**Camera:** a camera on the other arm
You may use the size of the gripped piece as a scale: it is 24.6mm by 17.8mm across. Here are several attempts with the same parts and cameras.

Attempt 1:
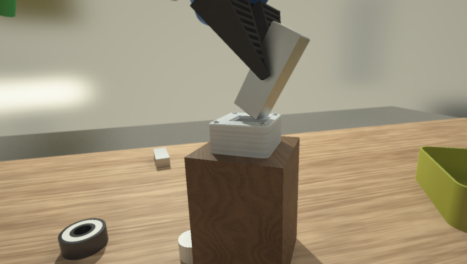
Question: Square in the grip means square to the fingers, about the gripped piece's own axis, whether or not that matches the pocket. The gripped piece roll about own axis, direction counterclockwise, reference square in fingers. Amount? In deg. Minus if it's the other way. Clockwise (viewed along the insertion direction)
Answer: 0

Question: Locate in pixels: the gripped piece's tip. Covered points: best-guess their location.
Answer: (250,111)

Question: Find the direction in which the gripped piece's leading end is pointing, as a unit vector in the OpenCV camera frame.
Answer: [-0.40, 0.81, 0.43]

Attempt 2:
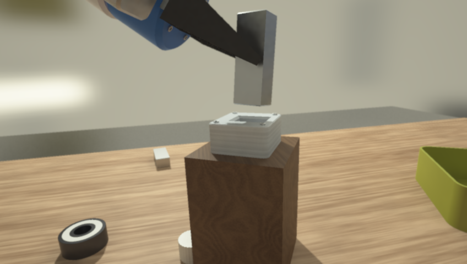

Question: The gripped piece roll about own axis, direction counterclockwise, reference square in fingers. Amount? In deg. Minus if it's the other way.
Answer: -25

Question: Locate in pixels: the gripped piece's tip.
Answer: (252,104)

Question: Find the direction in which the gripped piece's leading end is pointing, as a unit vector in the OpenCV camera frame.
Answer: [-0.04, 0.98, 0.17]

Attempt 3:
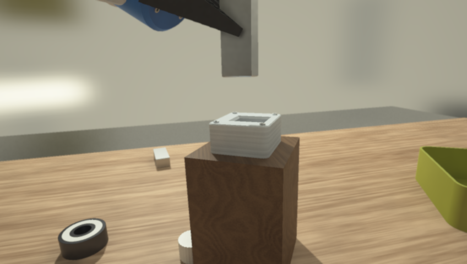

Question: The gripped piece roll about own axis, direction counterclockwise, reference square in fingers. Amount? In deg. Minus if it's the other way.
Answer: 0

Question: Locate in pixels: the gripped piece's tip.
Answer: (240,76)

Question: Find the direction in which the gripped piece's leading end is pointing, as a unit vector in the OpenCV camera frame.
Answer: [0.02, 0.98, 0.22]

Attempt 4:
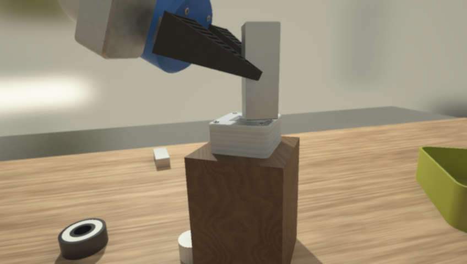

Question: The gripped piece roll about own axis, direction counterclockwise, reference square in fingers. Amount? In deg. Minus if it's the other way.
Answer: 28

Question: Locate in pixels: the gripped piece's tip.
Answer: (259,117)

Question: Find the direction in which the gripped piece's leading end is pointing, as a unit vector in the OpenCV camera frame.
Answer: [0.02, 0.97, 0.25]

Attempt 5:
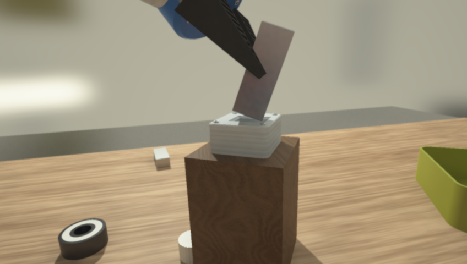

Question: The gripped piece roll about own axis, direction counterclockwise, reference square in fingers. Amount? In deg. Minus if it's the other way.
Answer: 14

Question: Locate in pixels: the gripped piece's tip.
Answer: (247,114)

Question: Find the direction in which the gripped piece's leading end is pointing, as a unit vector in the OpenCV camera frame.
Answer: [-0.31, 0.92, 0.23]

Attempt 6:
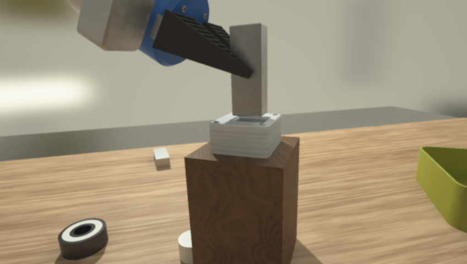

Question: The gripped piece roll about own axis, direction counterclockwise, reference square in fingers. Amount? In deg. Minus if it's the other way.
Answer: 0

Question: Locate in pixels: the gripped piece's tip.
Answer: (250,114)

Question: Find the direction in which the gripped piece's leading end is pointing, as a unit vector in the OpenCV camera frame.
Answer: [0.03, 0.97, 0.25]

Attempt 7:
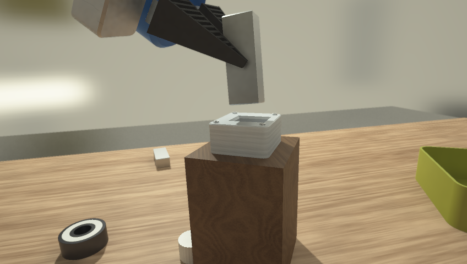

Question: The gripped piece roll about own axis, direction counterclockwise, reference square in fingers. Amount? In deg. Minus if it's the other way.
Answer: 1

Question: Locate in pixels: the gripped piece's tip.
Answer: (247,103)

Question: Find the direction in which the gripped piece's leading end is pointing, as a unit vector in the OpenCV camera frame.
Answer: [0.08, 0.99, 0.12]

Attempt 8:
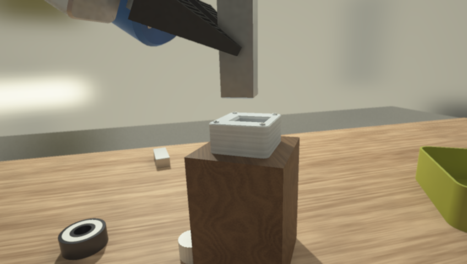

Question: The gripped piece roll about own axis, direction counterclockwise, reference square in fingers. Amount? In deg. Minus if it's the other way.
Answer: 6

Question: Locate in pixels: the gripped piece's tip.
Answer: (239,96)

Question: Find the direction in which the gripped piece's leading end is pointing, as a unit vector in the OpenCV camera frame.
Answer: [0.03, 0.96, 0.29]
